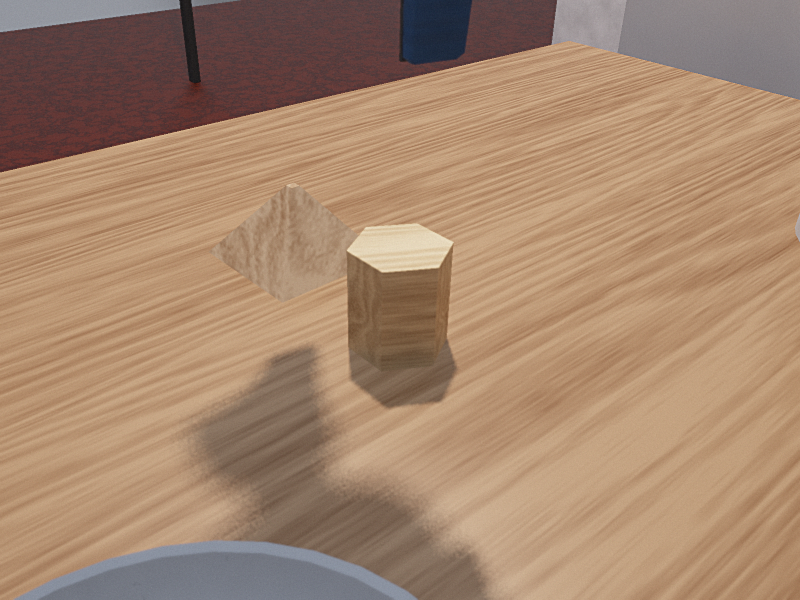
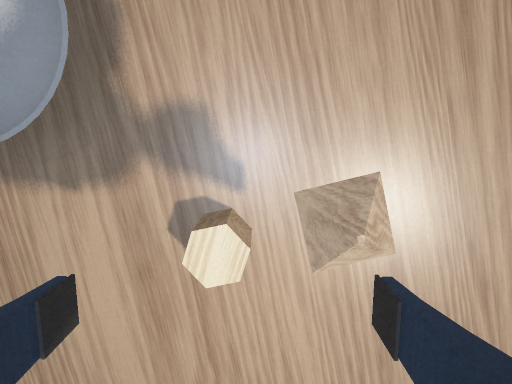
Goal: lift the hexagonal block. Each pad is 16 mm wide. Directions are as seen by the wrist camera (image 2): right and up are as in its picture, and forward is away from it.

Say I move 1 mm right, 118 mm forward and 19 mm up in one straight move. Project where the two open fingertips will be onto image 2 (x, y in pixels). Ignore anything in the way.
[173, 212] and [311, 212]

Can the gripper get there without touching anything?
No

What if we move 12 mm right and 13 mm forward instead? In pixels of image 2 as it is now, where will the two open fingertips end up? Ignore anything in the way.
[134, 285] and [395, 286]

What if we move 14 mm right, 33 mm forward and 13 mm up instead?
[155, 240] and [378, 240]

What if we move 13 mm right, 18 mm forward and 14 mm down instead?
[140, 322] and [392, 323]
